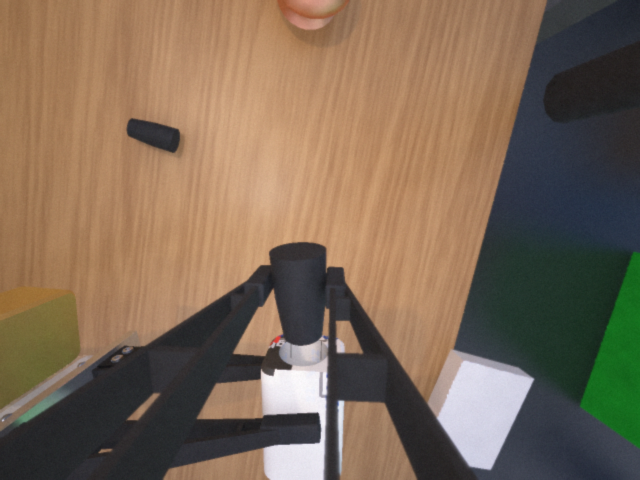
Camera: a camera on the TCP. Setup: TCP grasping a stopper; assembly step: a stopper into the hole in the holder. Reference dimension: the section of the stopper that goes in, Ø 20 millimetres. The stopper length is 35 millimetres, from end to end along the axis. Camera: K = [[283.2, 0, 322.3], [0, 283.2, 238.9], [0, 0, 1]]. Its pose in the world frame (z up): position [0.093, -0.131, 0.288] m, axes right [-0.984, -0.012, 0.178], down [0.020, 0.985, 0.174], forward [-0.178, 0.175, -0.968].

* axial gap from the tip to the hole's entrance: 10.1 mm
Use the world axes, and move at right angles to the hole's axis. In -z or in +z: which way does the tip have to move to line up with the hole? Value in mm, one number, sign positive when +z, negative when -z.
-3.5
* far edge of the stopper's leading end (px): (303, 322)
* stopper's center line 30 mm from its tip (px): (298, 263)
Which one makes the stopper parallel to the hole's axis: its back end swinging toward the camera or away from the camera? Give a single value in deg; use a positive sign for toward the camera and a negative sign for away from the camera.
-5
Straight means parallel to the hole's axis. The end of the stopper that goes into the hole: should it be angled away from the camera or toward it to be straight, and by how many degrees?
Toward the camera, 5°
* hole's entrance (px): (303, 350)
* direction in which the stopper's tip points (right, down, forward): [0.04, 0.96, 0.28]
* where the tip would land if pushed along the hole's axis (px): (303, 355)
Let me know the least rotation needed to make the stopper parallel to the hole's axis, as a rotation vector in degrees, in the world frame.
[4, 0, -4]
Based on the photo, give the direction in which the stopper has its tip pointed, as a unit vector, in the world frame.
[-0.07, 0.99, -0.10]
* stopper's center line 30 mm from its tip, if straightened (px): (303, 261)
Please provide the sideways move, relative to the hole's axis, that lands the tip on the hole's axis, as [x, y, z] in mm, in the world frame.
[-0.7, -0.1, -3.5]
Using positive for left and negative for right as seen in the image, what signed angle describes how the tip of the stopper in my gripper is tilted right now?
-3°
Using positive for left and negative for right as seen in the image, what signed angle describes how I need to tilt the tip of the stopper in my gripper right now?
3°
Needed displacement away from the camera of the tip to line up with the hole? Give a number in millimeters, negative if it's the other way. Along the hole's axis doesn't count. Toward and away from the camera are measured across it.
3.6
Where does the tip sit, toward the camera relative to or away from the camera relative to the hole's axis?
toward
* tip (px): (303, 333)
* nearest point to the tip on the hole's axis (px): (303, 328)
